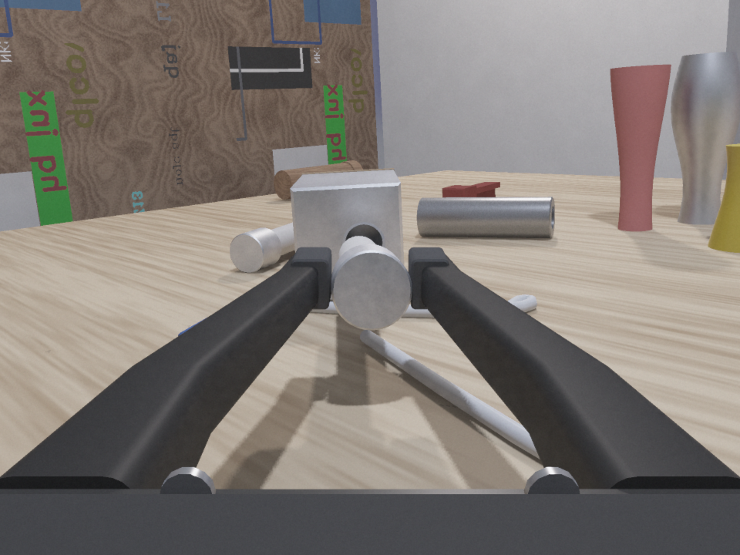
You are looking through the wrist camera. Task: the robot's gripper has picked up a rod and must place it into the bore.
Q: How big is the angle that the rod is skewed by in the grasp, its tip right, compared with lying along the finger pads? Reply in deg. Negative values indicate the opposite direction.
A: -3
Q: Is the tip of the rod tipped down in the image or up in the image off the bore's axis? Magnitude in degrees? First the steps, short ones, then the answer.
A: Tip at (359, 256)
50 mm back along its center line: (366, 274)
If it were straight, that would be at (358, 291)
The difference has a component of 16.6 px up in the image
At about 3.48 px/mm, that's 16.6 / 3.48 = 4.8 mm
Its tail end leans asin(4.8 / 50) = 6° that way, so its tip points down in the image
Answer: Down, 6 deg
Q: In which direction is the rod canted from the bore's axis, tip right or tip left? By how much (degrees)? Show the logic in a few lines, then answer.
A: Tip at (359, 256)
50 mm back along its center line: (366, 274)
If it were straight, that would be at (358, 291)
The difference has a component of 7.3 px right
At about 3.58 px/mm, that's 7.3 / 3.58 = 2.0 mm
Its tail end leans asin(2.0 / 50) = 2° that way, so its tip points left
Answer: Left, 2 deg
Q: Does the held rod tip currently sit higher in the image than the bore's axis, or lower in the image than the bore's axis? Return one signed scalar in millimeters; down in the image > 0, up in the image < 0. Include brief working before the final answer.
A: Tip at (359, 256), bore at (363, 243)
Gap along the axis ≈ 27.3 mm
Pushed straight in, it lands at (359, 242)
Its miss has a component of 1.1 px up in the image
Scale that way ≈ 2.55 px/mm
Offset = 1.1 / 2.55 = 0.4 mm
Answer: -0.4
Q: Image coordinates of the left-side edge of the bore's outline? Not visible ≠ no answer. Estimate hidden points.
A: (345, 243)
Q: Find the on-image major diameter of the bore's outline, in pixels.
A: 37 px
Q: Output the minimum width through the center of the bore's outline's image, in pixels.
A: 37 px
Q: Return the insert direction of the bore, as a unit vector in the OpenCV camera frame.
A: [-0.01, -0.23, 0.97]
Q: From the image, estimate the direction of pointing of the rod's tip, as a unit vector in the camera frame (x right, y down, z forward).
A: [-0.05, -0.13, 0.99]
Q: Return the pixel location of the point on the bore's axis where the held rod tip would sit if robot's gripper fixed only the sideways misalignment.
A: (364, 257)
